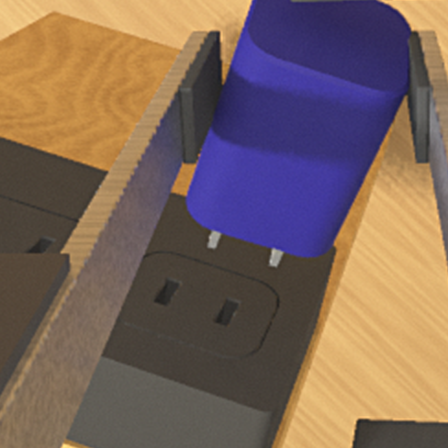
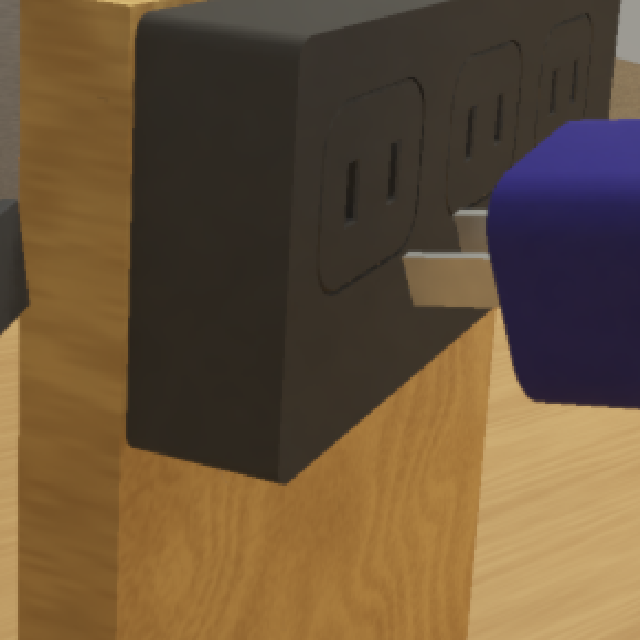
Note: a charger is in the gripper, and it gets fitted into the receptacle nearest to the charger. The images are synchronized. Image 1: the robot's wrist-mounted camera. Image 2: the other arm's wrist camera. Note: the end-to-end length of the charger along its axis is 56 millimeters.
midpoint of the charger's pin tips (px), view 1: [244, 246]
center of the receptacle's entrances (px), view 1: [197, 301]
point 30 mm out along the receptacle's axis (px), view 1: [224, 171]
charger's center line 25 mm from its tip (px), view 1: [280, 158]
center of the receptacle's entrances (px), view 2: [374, 182]
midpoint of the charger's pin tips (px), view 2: [434, 256]
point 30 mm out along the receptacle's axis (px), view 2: [598, 222]
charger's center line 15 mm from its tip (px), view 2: [542, 258]
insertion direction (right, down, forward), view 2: [-0.95, -0.16, 0.28]
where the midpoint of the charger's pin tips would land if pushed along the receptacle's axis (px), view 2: [351, 240]
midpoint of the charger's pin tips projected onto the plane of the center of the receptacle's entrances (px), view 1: [234, 291]

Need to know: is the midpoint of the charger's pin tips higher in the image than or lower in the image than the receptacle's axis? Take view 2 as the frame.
lower

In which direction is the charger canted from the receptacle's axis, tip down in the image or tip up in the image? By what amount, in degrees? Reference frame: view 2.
9 degrees down

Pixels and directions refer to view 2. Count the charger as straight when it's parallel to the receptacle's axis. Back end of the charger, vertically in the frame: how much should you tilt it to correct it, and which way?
9°, down

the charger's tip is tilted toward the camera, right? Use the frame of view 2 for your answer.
no

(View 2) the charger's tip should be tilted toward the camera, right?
yes

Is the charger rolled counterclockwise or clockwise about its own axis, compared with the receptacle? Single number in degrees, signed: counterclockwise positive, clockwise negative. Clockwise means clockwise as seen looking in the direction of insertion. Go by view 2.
11

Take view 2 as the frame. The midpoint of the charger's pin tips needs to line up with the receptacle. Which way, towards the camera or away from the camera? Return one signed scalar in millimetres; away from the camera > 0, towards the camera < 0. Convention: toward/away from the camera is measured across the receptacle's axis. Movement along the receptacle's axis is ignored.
4

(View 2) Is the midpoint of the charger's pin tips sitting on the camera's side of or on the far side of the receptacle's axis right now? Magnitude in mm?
4 mm to the camera's side

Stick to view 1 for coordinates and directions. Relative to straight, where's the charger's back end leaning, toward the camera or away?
It's leaning toward the camera.

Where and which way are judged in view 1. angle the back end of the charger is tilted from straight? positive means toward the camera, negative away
+13°

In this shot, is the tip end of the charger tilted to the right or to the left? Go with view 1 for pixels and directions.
It's tilted to the left.

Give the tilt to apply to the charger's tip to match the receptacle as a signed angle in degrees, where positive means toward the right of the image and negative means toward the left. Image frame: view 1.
+6°

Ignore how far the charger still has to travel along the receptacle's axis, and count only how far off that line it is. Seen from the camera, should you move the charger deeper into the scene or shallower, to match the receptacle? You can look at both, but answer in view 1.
Shallower
